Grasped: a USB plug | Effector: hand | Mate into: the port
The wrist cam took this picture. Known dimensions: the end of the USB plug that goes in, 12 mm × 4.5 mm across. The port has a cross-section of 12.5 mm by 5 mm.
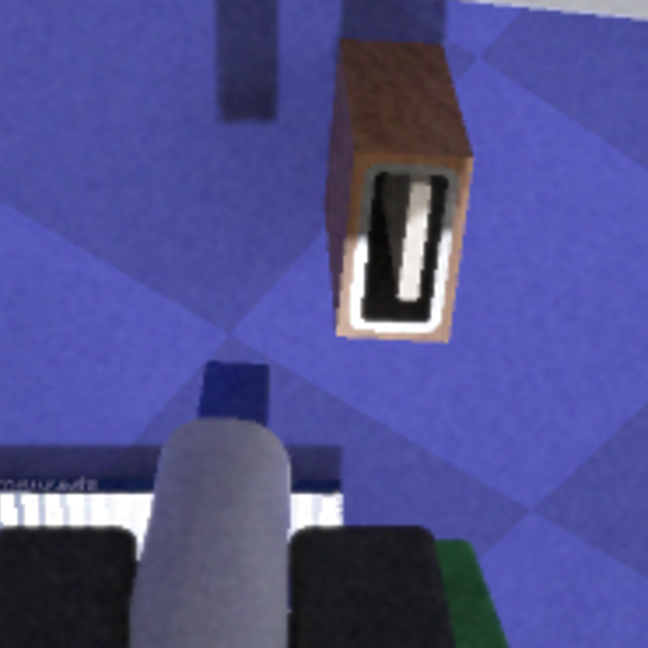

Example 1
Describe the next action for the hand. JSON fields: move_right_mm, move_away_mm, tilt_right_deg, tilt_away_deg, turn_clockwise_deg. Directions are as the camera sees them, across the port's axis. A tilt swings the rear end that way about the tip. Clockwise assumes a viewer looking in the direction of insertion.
{"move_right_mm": 12.5, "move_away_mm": -13.3, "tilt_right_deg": 2, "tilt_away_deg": 14, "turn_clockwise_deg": 3}
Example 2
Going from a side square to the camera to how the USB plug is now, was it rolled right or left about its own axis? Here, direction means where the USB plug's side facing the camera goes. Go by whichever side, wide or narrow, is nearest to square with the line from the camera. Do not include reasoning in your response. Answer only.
left
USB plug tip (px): (236, 441)
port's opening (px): (402, 249)
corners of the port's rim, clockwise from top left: (374, 171), (449, 175), (429, 324), (358, 320)
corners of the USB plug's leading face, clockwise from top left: (205, 358), (270, 362), (266, 523), (203, 518)
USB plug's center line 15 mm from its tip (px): (220, 592)
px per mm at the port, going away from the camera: 12.0
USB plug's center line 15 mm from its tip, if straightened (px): (235, 643)
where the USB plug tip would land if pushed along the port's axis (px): (236, 410)
